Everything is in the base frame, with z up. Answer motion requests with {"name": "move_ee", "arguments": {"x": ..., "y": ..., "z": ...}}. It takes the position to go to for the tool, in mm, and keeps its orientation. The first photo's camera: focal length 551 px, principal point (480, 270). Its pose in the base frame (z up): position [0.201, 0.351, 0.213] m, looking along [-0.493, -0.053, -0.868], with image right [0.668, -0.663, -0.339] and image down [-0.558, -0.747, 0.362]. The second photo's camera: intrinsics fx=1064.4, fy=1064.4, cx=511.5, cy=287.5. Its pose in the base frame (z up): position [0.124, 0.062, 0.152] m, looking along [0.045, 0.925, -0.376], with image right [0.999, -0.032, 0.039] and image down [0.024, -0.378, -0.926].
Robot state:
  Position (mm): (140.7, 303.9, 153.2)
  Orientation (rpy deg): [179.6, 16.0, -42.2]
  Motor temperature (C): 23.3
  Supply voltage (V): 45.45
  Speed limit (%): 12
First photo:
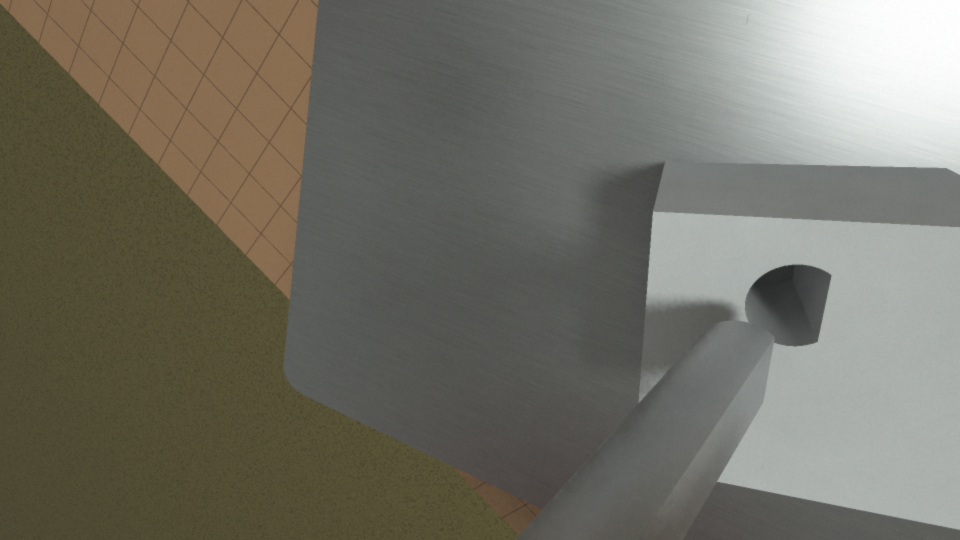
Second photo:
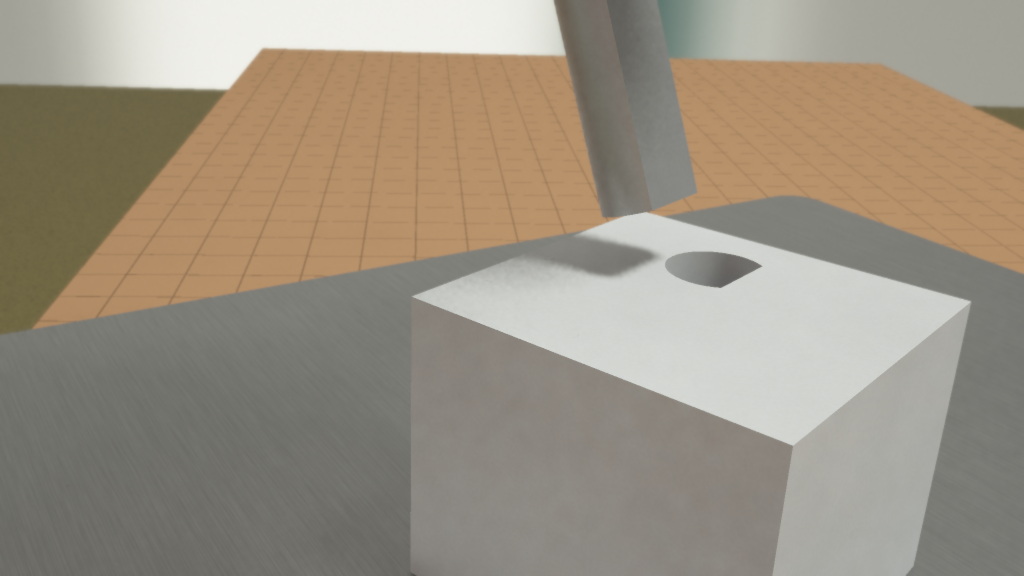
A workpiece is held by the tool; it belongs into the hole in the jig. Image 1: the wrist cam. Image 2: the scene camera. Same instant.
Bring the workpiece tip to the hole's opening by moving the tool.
{"name": "move_ee", "arguments": {"x": 156.4, "y": 303.2, "z": 138.9}}
